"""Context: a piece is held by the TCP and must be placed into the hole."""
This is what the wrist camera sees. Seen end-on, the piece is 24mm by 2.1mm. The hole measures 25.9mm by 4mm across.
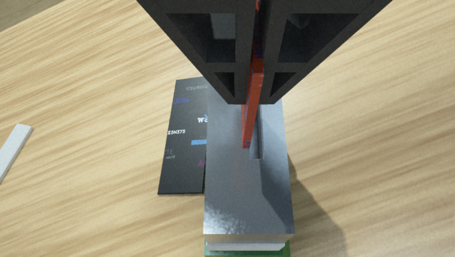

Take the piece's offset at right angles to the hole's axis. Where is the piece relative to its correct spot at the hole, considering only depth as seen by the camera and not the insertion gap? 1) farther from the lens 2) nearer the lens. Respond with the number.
2

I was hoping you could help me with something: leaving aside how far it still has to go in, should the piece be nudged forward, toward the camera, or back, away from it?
back

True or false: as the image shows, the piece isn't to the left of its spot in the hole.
False

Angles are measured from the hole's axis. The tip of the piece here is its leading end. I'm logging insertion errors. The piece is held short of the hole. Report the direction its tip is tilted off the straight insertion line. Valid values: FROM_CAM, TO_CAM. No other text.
TO_CAM
